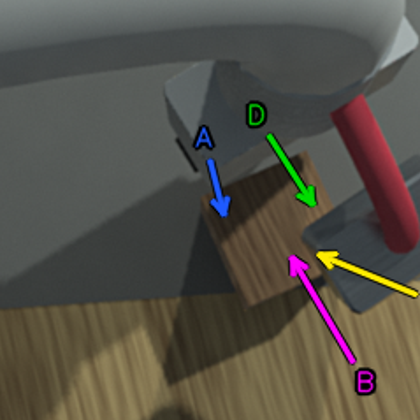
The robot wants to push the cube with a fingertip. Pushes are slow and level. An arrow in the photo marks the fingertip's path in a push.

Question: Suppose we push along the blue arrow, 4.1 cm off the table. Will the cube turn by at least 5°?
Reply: Yes
